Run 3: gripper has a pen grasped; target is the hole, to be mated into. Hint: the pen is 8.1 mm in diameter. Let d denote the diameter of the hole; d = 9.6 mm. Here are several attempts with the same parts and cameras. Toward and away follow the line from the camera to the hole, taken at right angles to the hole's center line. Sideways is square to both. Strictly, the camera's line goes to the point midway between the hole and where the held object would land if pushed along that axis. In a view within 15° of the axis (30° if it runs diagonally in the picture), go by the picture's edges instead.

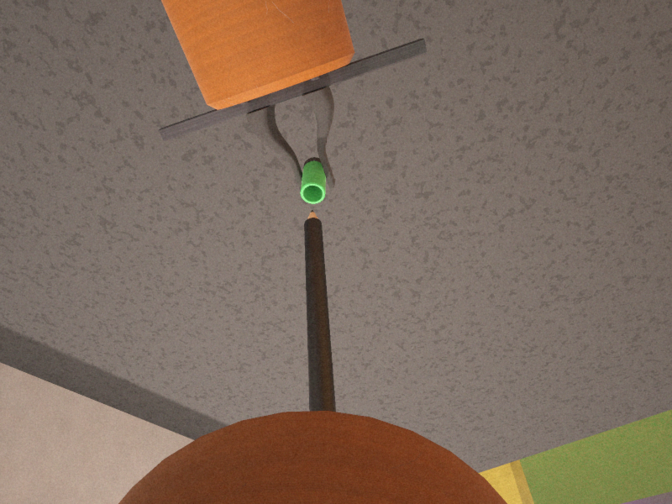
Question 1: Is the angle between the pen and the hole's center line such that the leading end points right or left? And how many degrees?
5° left
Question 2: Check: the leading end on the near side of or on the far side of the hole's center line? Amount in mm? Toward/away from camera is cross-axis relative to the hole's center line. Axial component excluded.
3.6 mm to the far side
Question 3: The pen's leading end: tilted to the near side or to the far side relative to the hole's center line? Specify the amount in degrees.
3° to the near side
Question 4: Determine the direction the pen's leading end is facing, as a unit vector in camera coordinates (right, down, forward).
[-0.08, -0.71, 0.70]
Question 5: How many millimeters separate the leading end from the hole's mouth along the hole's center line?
8.8 mm

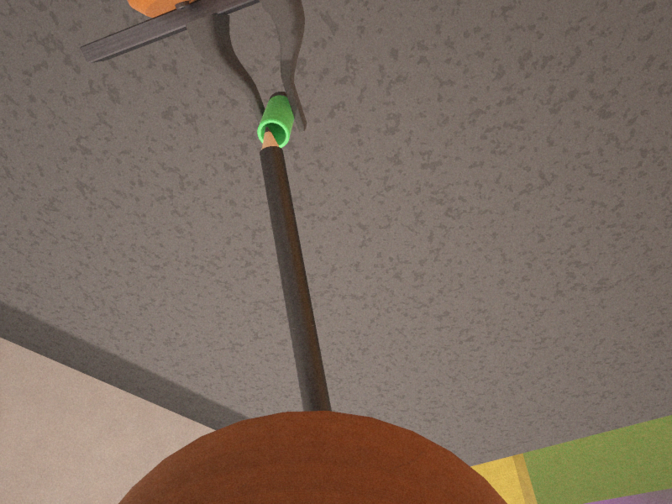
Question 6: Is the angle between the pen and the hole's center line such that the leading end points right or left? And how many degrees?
25° left
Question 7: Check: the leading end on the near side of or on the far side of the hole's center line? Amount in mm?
6.0 mm to the near side
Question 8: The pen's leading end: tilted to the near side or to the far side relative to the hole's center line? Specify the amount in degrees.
24° to the near side
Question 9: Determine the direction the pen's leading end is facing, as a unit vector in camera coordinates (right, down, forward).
[-0.20, -0.95, 0.25]
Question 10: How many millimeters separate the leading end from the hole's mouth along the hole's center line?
7.5 mm

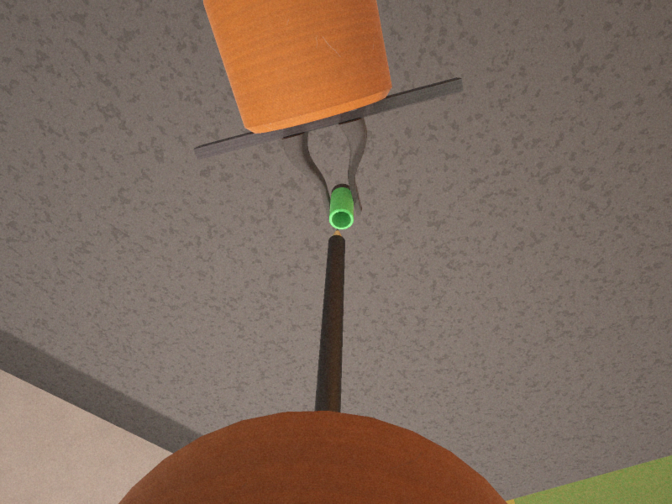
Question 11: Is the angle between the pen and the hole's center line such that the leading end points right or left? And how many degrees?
0°
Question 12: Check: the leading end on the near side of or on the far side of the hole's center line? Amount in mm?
5.0 mm to the far side
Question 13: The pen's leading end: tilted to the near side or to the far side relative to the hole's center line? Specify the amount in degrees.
0°
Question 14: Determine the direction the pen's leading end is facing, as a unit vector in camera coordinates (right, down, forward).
[0.04, -0.63, 0.78]
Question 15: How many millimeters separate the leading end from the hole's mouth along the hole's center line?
1.6 mm

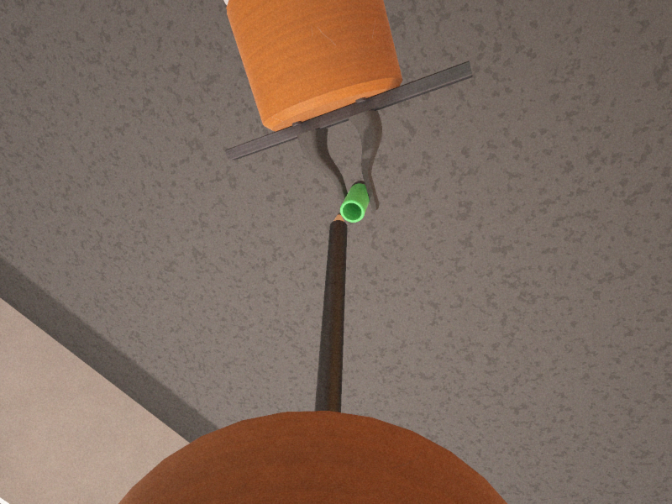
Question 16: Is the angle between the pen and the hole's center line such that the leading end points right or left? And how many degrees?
15° left
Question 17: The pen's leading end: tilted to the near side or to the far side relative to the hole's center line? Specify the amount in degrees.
7° to the near side
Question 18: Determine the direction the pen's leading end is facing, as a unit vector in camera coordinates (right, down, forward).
[0.04, -0.70, 0.71]
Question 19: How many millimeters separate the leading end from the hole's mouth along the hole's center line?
5.9 mm

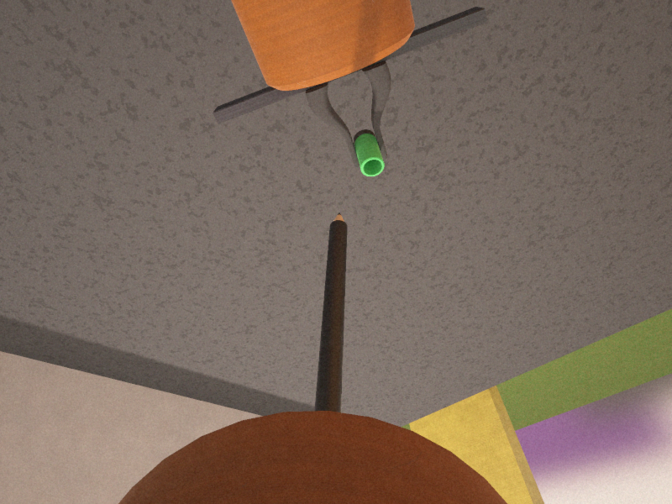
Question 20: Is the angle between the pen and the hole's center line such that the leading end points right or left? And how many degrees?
8° right
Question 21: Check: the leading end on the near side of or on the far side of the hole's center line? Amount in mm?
3.6 mm to the far side
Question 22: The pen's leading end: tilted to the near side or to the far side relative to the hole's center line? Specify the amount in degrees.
7° to the far side
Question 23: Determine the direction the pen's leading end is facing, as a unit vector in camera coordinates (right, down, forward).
[0.04, -0.70, 0.71]
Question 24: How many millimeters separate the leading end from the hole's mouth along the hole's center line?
22.5 mm

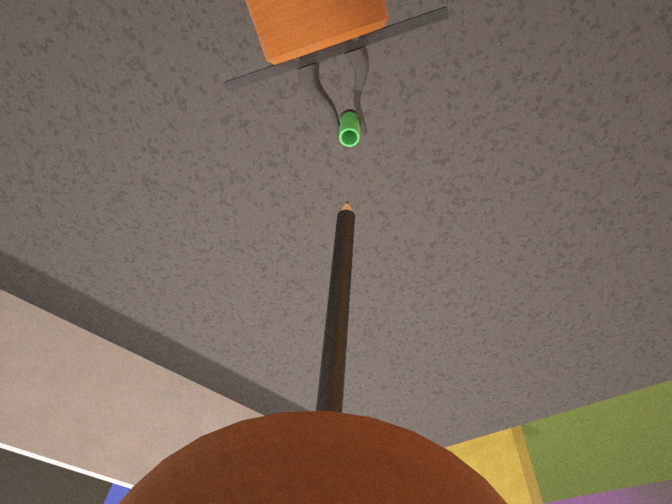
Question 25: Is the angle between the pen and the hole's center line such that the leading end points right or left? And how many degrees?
2° right
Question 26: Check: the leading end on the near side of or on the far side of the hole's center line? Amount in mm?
3.0 mm to the near side
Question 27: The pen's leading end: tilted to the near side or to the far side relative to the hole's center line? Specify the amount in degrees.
4° to the near side
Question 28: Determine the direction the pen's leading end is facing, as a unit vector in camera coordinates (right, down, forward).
[0.08, -0.75, 0.66]
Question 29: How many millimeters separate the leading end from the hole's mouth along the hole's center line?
65.5 mm

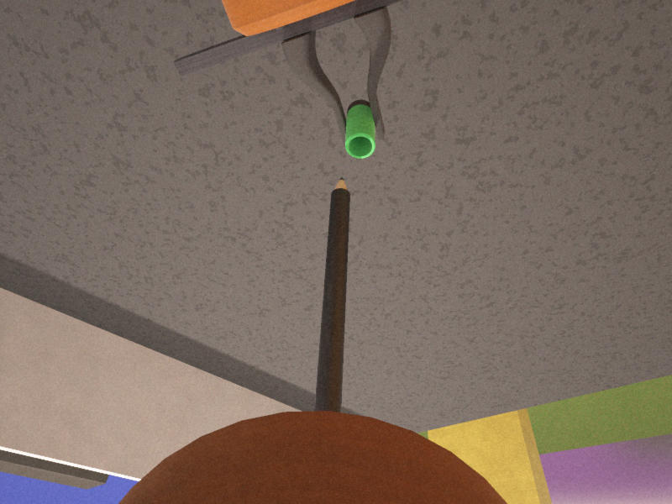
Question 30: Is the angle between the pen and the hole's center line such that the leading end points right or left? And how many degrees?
0°
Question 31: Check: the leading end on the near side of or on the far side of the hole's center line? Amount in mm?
16.0 mm to the far side
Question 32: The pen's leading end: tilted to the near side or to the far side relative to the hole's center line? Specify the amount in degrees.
6° to the near side
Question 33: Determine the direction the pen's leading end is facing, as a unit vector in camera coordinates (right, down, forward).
[0.05, -0.83, 0.55]
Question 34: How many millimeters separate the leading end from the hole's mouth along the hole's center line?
0.2 mm

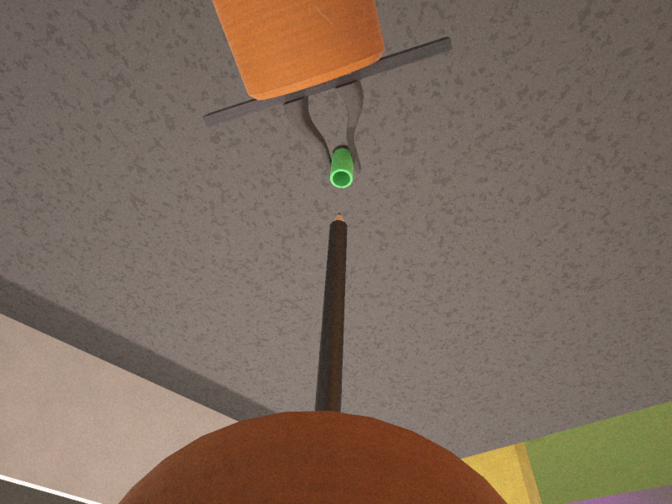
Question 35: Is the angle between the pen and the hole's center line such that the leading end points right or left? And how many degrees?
0°
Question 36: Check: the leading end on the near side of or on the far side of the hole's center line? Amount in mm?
0.0 mm
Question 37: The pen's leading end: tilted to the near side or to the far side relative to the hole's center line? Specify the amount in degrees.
0°
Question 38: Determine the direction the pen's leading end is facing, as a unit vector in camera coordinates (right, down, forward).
[0.04, -0.70, 0.71]
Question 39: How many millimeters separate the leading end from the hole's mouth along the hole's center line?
28.9 mm
